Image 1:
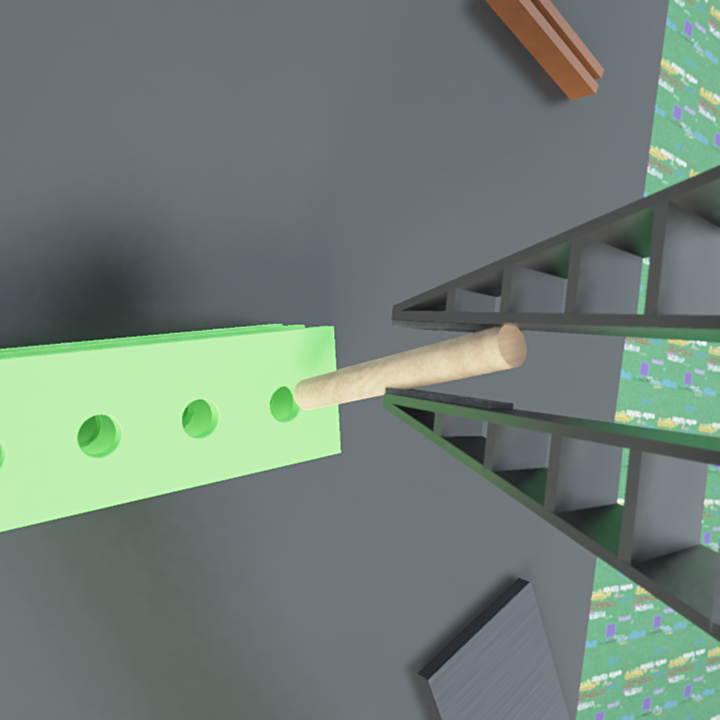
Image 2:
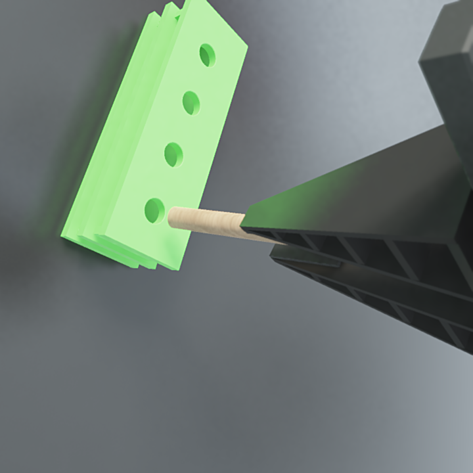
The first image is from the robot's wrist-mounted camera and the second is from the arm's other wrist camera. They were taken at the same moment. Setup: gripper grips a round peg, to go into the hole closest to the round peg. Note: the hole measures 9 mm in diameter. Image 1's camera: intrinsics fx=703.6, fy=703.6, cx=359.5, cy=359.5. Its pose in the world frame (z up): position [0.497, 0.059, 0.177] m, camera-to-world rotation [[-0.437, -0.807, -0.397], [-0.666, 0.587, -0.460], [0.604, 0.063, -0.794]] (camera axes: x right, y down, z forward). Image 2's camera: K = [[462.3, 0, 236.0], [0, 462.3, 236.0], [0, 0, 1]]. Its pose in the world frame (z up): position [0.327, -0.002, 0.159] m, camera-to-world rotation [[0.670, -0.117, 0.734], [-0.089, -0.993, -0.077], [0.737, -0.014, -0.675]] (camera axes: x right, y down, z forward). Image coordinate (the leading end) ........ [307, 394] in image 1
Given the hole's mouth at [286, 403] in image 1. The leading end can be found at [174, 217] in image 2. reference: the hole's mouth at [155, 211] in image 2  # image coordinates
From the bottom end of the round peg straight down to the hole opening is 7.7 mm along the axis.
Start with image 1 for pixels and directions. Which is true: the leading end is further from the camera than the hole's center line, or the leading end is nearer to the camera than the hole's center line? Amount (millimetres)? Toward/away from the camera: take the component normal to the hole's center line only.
0.4 mm further

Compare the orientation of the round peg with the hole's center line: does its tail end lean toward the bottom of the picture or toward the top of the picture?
up

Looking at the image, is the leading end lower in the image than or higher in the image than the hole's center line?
higher
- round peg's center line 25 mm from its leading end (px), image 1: [373, 378]
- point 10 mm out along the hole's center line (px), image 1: [308, 408]
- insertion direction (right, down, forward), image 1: [-0.60, -0.06, 0.79]
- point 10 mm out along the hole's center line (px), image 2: [173, 209]
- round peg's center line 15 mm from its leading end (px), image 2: [210, 222]
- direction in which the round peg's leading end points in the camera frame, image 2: [-0.85, -0.12, 0.52]
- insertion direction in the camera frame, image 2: [-0.74, 0.01, 0.68]
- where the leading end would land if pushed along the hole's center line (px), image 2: [160, 218]
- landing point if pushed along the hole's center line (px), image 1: [290, 391]

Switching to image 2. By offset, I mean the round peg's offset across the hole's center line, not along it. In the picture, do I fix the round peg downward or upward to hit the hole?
Fix it upward in the picture.

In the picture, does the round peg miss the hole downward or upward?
It misses downward in the picture.

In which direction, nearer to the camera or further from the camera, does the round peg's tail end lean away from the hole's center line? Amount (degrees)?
10 degrees further

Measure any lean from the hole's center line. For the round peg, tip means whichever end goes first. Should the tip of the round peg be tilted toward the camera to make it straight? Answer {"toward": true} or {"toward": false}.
{"toward": false}
